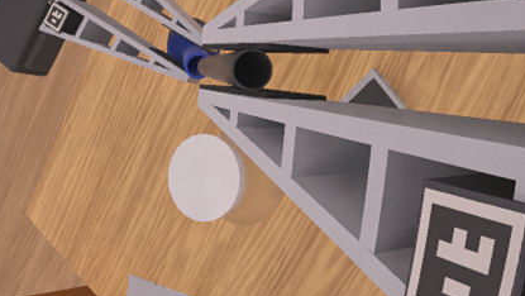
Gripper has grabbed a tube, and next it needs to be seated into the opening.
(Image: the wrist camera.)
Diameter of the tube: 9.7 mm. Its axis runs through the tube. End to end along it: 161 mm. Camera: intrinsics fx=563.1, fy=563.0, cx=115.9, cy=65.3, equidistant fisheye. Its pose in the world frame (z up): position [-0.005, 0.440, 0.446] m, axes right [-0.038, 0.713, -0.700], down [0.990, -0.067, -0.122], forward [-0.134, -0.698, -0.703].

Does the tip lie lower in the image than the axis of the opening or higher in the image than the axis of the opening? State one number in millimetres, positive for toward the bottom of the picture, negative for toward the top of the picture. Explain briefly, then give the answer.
Tip at x=207, y=66, opening at x=197, y=66
Gap along the axis ≈ 26.5 mm
Pushed straight in, it lands at x=204, y=59
Its miss has a component of 7.0 px toward the top of the picture
Scale that way ≈ 1.77 px/mm
Offset = 7.0 / 1.77 = 4.0 mm
So: -4.0
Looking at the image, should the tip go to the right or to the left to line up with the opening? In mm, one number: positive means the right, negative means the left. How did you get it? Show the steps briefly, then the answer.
Tip at x=207, y=66, opening at x=197, y=66
Gap along the axis ≈ 26.5 mm
Pushed straight in, it lands at x=204, y=59
Its miss has a component of 6.1 px to the right
Scale that way ≈ 1.78 px/mm
Offset = 6.1 / 1.78 = 3.4 mm
So: -3.4
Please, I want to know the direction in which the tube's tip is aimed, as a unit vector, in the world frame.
[-0.14, -0.63, -0.77]
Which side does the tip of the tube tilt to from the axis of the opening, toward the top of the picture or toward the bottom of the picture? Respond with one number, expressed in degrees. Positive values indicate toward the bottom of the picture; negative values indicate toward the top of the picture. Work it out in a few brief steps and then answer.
Tip at x=207, y=66
50 mm back along its center line: x=214, y=67
If it were straight, that would be at x=214, y=85
The difference has a component of 18.1 px toward the top of the picture
At about 2.33 px/mm, that's 18.1 / 2.33 = 7.8 mm
Its back end leans asin(7.8 / 50) = 9° that way, so its tip points toward the bottom of the picture
So: 9
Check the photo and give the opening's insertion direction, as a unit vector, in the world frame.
[-0.29, -0.61, -0.74]
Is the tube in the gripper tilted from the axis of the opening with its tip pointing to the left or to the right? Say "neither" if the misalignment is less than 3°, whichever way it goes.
neither
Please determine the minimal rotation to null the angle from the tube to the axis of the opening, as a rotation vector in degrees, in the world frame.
[0, 7, -6]
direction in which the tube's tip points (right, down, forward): [0.10, 0.00, 1.00]
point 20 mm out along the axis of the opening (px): x=199, y=72
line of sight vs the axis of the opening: 9°
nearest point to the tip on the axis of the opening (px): x=200, y=74
